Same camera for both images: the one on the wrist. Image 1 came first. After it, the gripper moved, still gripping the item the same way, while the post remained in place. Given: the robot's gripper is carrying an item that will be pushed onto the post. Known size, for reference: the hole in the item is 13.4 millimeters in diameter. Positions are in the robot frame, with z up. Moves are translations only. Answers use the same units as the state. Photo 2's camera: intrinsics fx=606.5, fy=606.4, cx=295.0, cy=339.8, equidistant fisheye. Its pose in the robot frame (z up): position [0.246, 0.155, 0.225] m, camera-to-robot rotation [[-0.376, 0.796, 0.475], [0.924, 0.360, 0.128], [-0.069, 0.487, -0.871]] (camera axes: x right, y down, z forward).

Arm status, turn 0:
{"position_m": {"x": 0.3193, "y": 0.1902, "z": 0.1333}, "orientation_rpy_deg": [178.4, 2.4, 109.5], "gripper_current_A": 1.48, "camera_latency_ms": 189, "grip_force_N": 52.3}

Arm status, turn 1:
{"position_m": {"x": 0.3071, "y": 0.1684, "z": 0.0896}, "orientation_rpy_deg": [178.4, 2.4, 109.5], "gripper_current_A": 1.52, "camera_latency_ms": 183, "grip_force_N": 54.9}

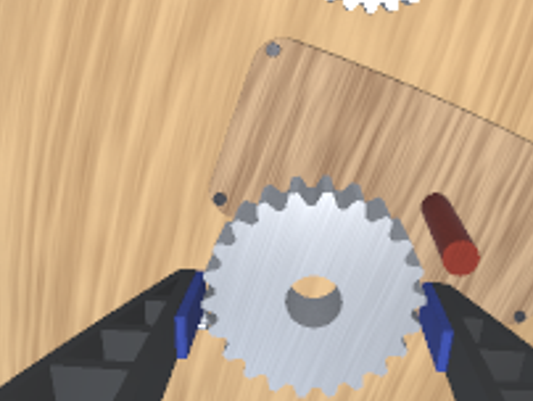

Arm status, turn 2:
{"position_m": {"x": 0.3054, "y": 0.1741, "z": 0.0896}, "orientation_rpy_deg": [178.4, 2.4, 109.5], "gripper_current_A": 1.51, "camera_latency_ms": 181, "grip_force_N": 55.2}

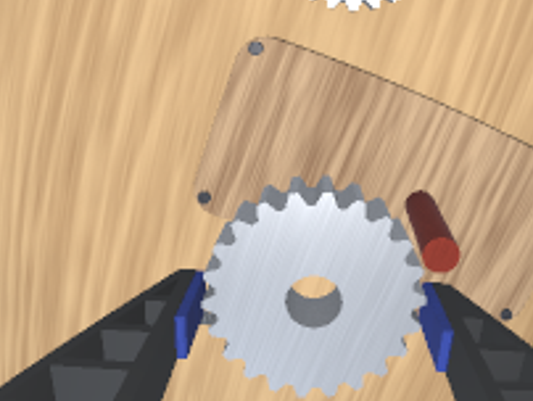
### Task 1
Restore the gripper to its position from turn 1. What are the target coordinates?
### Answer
{"x": 0.3071, "y": 0.1684, "z": 0.0896}
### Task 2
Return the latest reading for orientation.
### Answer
[178.4, 2.4, 109.5]
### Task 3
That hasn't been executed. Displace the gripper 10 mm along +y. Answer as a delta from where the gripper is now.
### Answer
{"x": 0.0000, "y": 0.0100, "z": 0.0000}
